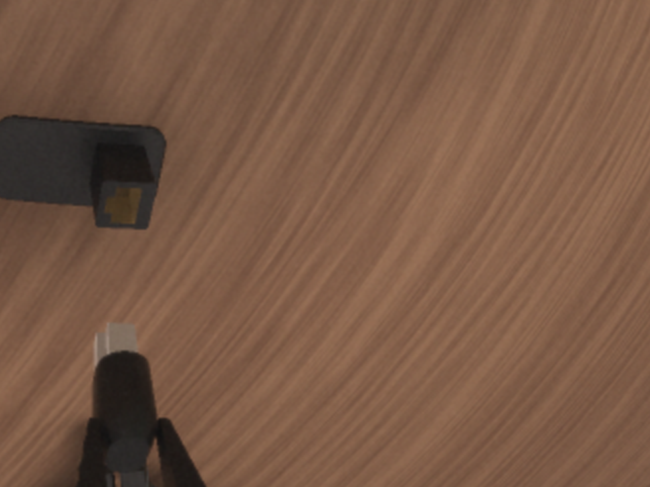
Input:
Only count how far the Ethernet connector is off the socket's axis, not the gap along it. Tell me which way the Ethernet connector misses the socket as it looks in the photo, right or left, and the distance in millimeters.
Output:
Left, 9 millimeters
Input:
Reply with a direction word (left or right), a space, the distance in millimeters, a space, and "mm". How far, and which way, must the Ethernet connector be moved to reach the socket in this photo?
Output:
right 9 mm
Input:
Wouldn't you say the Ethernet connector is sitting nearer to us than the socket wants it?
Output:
No
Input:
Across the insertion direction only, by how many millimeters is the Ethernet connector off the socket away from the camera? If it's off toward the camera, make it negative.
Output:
+18 mm
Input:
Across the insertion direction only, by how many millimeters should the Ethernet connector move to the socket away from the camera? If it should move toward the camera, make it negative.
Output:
-18 mm
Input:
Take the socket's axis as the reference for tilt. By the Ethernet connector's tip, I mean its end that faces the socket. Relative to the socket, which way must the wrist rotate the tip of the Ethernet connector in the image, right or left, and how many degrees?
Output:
Left, 2 degrees
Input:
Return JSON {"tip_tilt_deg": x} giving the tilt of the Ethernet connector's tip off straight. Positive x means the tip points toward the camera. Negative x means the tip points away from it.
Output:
{"tip_tilt_deg": -7}
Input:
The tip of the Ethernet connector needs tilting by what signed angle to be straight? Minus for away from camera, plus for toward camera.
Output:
+7°
